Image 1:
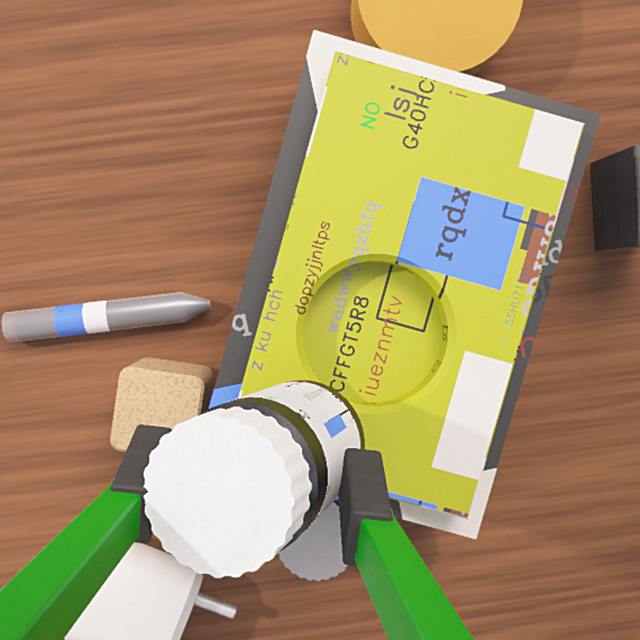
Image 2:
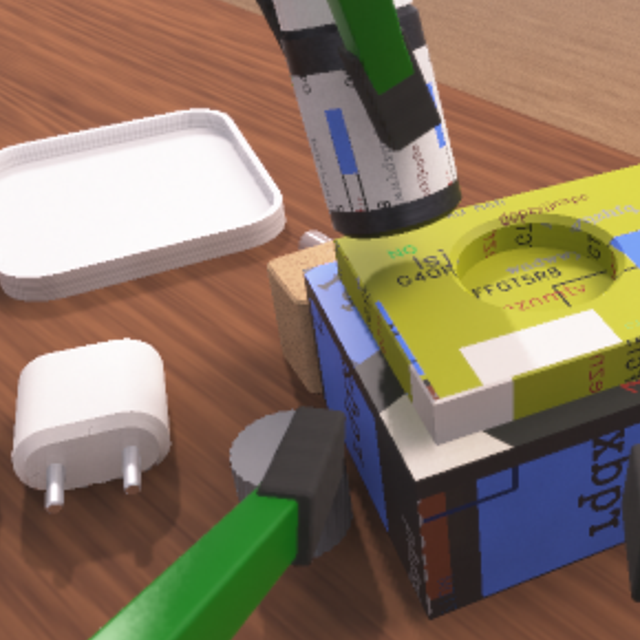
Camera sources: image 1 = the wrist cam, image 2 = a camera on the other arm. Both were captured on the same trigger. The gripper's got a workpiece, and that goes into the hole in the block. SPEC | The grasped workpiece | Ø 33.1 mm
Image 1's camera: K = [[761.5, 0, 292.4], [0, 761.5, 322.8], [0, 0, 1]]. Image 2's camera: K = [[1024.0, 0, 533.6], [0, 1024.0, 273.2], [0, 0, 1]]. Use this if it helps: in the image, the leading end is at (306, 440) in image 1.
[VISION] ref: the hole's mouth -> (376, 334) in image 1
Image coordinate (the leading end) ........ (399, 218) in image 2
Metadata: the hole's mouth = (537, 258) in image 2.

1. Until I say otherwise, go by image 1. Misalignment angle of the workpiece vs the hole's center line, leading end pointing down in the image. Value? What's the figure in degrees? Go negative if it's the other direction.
1
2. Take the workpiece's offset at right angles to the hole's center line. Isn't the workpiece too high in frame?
No
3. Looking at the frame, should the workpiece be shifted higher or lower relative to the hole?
Higher
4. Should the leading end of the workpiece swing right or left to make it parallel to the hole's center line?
Left
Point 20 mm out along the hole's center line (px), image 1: (386, 338)
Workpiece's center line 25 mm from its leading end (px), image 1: (277, 458)
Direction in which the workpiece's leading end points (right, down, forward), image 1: [0.29, -0.03, 0.96]
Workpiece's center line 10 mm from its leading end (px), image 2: (390, 180)
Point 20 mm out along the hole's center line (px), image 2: (536, 192)
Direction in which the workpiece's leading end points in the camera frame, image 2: [0.20, 0.92, 0.33]
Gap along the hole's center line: 14.2 mm
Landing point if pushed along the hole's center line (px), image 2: (404, 265)
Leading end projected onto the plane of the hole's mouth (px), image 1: (304, 430)
